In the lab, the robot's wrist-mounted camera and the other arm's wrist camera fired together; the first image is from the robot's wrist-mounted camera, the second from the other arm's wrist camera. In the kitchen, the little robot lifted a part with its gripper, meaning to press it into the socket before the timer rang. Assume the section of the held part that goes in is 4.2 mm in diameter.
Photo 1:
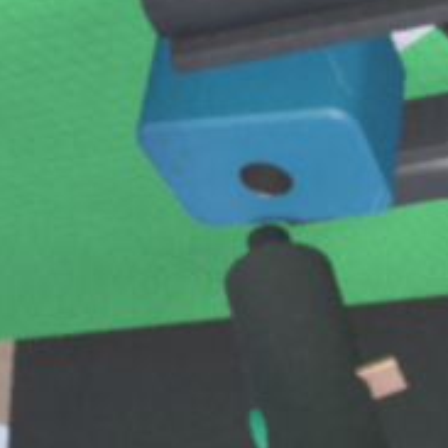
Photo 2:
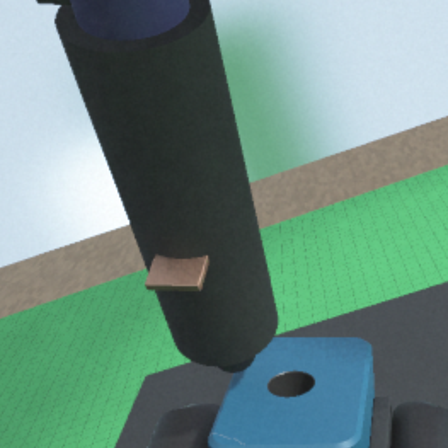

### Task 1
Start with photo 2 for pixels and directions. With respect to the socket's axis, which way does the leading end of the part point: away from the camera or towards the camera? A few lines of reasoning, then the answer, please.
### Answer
If it were straight, the part would be seen about 59° from end-on
It's seen about 39° from end-on
Its back end leans 59 - 39 = 20° towards the camera, so its leading end points away from the camera
Final answer: Away
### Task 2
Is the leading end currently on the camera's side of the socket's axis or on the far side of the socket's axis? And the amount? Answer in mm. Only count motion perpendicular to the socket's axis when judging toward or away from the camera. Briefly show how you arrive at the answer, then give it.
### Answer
Photo 2: leading end at (235, 357), socket at (291, 383)
Photo 1: leading end at (267, 238), socket at (266, 179)
Let g be the gap along the axis, d the offset away from photo 2's camera, and s the offset to the right in photo 2
s ≈ -5.2 mm
In photo 2 it looks 3.4 mm out along the axis: 0.84 g + 0.55 d + 0.02 s = 3.4
In photo 1 it looks 1.0 mm across the axis (right is positive): -0.75 d - 0.66 s = 1.0
Solving: g = 2.0 mm, d = 3.2 mm
Final answer: 3.2 mm to the far side
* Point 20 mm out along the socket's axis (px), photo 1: (236, 367)
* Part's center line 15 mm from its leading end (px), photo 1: (302, 360)
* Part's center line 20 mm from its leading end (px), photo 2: (194, 216)
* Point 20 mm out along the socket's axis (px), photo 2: (271, 202)
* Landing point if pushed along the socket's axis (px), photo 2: (237, 374)
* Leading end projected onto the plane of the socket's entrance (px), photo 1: (270, 220)
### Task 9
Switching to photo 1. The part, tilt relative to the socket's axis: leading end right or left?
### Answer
Left
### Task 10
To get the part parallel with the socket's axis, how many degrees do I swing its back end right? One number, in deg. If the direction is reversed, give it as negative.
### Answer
-18
